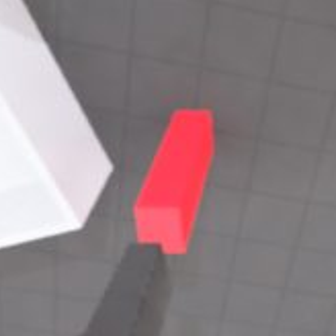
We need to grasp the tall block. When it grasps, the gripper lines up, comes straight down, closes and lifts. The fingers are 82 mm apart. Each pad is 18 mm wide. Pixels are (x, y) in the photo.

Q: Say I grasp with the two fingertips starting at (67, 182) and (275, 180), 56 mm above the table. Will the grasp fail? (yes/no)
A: no
